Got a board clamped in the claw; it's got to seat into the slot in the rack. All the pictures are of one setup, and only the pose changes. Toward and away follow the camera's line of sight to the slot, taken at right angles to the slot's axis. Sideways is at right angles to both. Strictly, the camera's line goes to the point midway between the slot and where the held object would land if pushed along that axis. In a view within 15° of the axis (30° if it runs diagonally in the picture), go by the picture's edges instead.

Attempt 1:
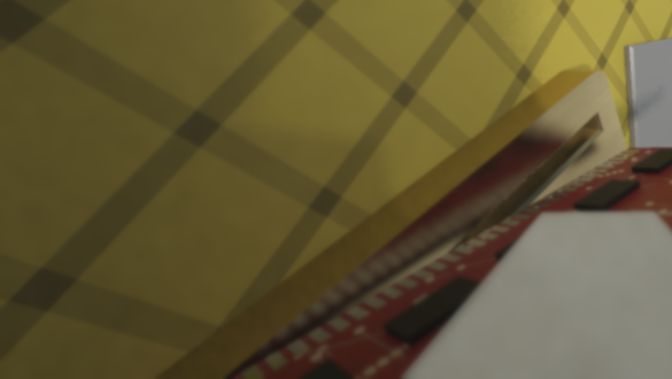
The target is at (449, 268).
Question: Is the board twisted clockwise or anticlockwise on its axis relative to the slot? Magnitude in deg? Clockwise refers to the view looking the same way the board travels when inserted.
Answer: 14° clockwise

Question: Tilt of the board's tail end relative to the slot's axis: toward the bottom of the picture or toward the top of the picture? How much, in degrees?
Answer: 4° up

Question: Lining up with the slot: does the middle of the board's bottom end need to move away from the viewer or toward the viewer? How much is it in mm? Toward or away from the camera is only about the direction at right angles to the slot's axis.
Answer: 0.6 mm toward

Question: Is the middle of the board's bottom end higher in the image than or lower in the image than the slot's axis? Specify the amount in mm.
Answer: 4.2 mm higher
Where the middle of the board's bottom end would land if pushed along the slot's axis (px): (466, 239)
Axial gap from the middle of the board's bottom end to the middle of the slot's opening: 2.0 mm

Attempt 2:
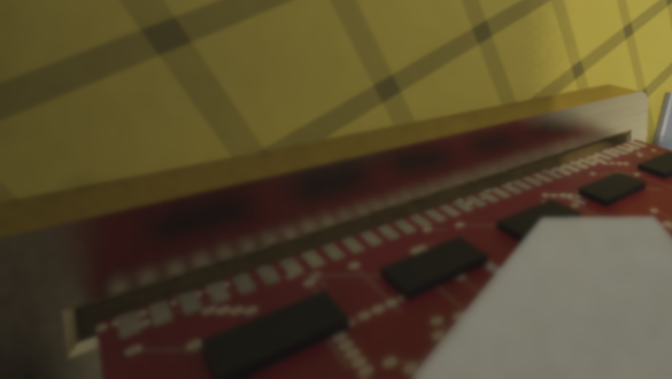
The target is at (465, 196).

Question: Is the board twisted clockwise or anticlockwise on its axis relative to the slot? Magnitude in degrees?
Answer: 0°

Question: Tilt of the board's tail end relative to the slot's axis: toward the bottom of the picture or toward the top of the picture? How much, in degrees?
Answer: 0°

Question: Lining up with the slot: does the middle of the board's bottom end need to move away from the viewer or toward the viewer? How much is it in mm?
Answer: 0.3 mm toward

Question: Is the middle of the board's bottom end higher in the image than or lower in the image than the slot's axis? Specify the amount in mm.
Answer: 0.2 mm higher
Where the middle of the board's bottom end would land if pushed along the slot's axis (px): (467, 195)
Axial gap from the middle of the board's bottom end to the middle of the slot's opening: 1.4 mm

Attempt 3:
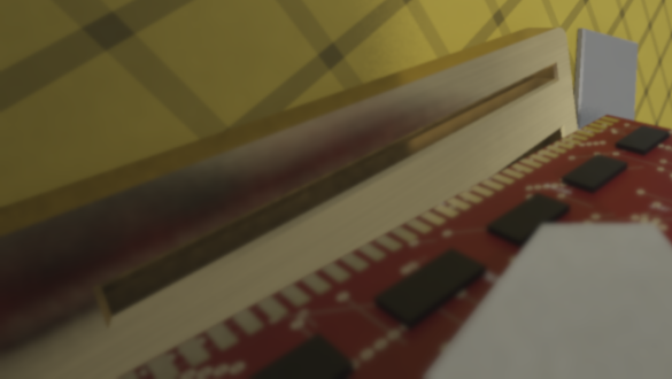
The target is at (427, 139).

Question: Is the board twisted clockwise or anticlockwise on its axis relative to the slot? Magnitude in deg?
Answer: 2° clockwise

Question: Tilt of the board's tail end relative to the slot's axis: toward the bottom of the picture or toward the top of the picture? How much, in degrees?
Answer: 7° down

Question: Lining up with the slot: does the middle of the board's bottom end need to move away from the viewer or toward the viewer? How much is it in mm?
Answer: 3.4 mm away

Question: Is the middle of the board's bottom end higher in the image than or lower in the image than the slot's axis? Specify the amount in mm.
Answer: 7.7 mm lower
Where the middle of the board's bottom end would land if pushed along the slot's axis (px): (396, 188)
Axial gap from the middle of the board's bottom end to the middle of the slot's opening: 11.4 mm

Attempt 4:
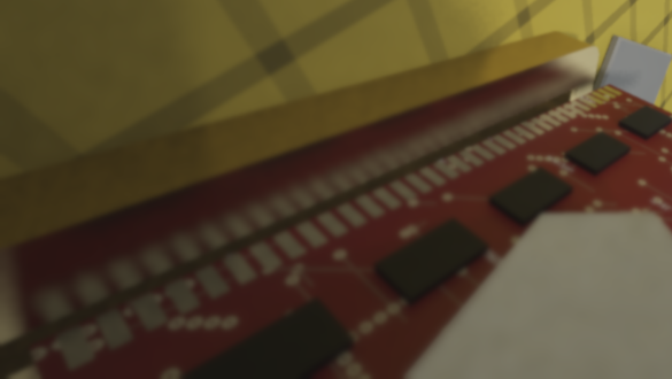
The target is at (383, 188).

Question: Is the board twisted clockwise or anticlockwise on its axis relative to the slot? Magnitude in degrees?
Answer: 0°

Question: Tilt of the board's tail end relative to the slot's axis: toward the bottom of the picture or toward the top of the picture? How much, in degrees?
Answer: 1° down

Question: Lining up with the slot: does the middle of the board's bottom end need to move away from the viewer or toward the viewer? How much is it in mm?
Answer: 6.0 mm toward

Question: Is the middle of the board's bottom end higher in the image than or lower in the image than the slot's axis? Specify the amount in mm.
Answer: 7.5 mm higher
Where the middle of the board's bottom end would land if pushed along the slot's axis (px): (449, 154)
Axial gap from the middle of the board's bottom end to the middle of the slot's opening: 0.9 mm

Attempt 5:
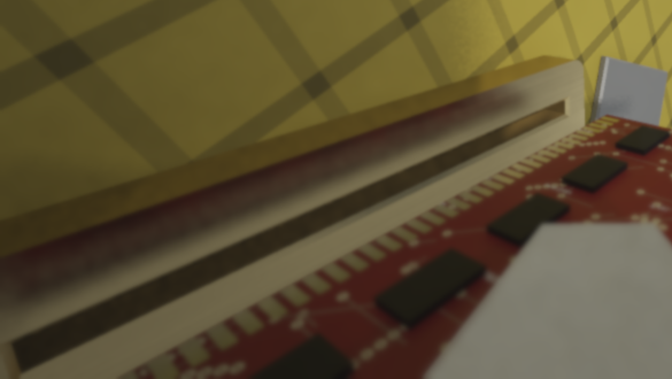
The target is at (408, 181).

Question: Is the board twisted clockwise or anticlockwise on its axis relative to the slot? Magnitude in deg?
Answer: 0°

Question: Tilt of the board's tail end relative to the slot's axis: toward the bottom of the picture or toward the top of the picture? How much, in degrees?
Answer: 0°

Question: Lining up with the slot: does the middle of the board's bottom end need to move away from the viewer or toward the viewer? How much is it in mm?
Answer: 0.0 mm

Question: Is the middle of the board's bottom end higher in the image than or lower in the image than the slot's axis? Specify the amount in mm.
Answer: 0.0 mm
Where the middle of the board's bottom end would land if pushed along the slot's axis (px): (408, 181)
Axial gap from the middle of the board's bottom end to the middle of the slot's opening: 10.0 mm

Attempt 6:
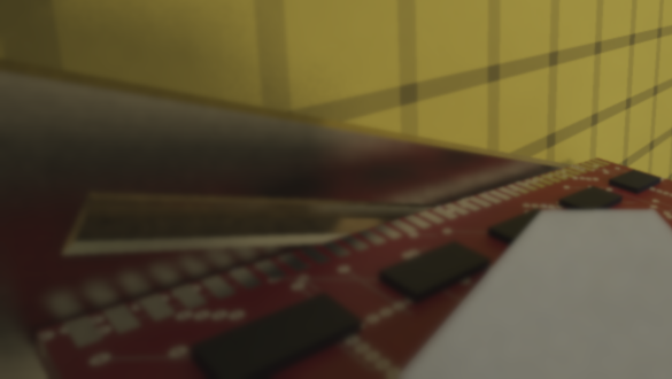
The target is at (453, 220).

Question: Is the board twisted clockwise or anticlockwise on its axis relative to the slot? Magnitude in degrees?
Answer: 16° anticlockwise

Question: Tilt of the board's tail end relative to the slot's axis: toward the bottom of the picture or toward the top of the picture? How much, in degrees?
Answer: 1° down

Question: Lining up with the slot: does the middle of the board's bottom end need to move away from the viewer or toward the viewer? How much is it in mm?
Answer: 2.6 mm away

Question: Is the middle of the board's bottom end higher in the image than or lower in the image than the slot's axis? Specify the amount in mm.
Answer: 1.4 mm higher
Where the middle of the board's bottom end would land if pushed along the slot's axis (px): (446, 205)
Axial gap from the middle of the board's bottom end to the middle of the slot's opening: 0.9 mm

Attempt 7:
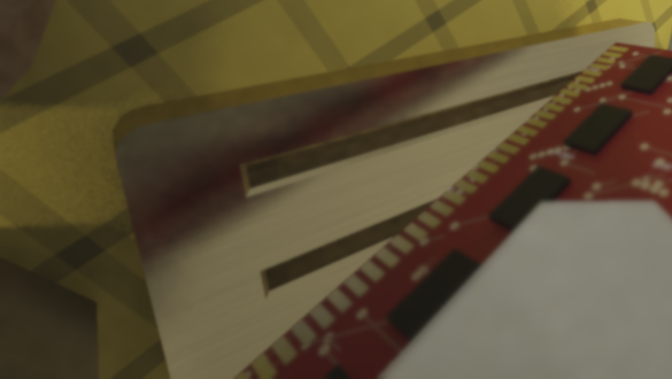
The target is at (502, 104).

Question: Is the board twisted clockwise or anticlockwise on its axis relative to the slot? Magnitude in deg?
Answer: 20° anticlockwise

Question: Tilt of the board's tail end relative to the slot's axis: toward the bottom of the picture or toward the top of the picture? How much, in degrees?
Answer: 3° up

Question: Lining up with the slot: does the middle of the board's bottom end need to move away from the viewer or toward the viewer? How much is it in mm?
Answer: 10.8 mm away

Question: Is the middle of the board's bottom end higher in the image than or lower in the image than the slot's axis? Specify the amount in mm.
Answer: 12.7 mm lower
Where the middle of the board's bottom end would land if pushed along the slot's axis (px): (416, 151)
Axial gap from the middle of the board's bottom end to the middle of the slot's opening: 13.8 mm
